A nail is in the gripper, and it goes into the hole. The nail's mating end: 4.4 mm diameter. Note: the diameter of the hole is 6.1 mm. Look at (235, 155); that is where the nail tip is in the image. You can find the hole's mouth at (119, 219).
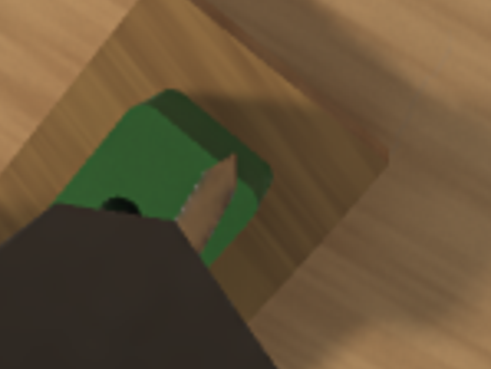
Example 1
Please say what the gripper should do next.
Tilt the nail's tail end 9° right and 21° up in the image, pivoting on its leading end. Move the nail 15.1 mm left and 9.4 mm down in the image. Then guide it straight in.
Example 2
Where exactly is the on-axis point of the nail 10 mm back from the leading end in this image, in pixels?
(209, 200)
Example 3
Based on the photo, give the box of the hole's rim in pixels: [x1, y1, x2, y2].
[96, 196, 142, 242]
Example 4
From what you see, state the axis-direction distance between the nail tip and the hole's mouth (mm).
2.1
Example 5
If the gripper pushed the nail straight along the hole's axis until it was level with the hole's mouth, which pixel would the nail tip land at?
(237, 152)
